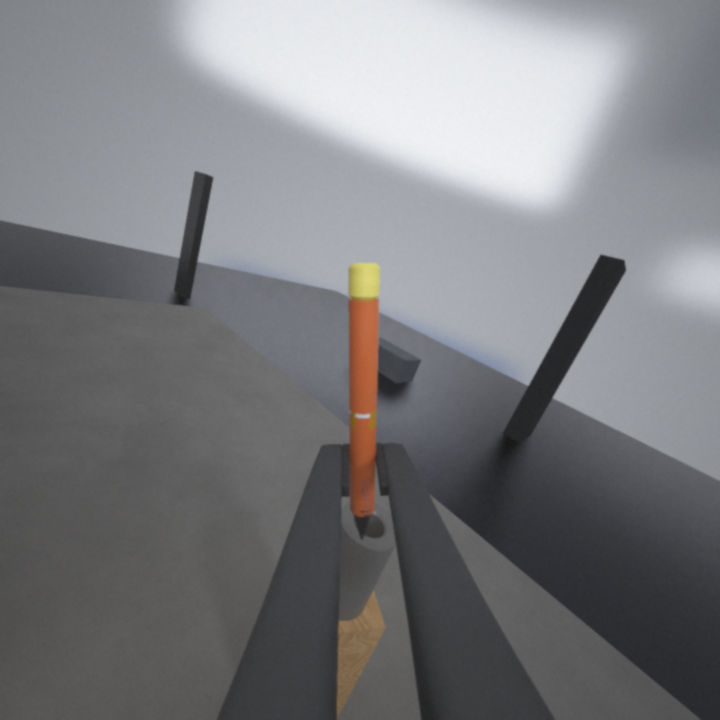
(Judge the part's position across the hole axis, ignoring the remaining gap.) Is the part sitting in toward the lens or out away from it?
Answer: in

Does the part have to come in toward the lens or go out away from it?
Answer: out

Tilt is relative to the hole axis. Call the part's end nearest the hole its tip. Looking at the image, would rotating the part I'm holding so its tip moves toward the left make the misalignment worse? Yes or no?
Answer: No

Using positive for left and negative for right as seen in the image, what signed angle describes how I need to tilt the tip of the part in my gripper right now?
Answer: 18°

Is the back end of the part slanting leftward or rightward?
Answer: It slants leftward.

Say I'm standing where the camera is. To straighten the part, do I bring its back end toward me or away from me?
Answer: Away

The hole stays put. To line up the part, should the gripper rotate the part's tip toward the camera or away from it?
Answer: Rotate the tip 7° toward the camera.
